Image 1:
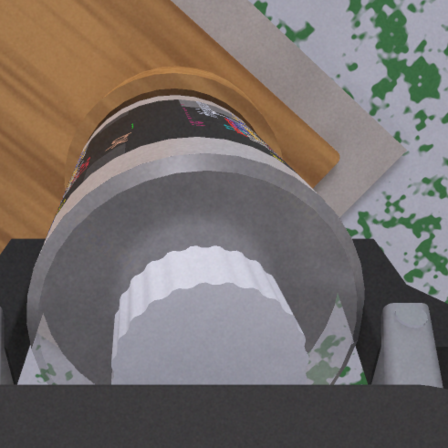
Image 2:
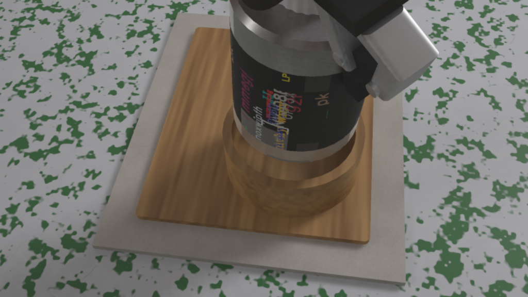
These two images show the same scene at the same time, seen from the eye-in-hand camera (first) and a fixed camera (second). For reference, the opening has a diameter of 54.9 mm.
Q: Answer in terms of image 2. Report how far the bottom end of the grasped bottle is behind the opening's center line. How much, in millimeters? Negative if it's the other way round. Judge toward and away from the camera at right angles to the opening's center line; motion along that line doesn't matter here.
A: 0
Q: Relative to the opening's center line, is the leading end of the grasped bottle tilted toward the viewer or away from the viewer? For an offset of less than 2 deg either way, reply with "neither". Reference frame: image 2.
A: Away
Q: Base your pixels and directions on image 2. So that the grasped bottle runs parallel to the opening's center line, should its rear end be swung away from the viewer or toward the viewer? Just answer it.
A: Away
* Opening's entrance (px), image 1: (174, 186)
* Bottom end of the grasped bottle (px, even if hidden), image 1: (173, 194)
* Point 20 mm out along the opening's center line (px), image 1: (172, 208)
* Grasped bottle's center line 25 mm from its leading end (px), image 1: (180, 227)
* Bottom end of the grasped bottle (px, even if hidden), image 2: (295, 112)
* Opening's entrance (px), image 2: (293, 129)
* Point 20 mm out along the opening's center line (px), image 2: (294, 98)
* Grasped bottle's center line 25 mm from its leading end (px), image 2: (300, 73)
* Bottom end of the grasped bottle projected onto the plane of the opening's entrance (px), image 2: (295, 128)
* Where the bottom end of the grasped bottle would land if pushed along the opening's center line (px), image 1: (175, 183)
